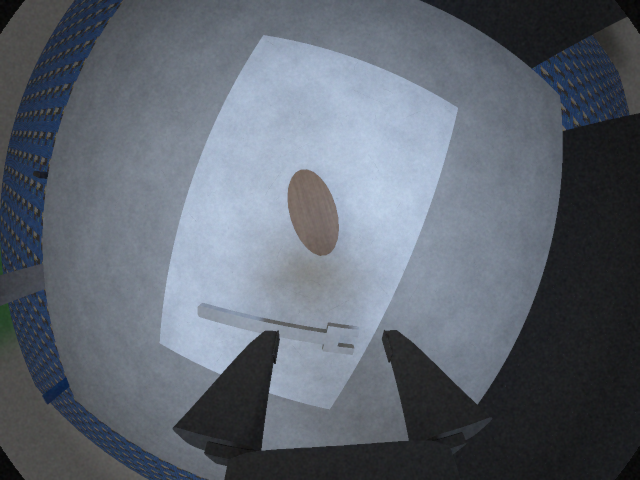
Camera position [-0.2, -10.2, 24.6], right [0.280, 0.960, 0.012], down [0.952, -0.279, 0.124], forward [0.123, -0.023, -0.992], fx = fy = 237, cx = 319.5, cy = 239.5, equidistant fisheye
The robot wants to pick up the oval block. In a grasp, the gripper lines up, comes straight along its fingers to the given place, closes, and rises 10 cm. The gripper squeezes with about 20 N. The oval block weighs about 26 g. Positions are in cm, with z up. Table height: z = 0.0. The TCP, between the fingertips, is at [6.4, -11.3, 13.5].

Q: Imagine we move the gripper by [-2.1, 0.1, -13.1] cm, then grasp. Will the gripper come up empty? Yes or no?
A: Yes

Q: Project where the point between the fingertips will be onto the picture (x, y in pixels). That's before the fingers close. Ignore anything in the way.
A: [319, 254]

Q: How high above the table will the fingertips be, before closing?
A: 0.4 cm

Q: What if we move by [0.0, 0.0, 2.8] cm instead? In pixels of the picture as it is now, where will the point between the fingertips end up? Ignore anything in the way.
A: [335, 367]

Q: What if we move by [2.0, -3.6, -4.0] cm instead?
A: [288, 342]

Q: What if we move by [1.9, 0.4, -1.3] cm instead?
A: [344, 348]

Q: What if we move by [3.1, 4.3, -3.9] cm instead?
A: [395, 326]
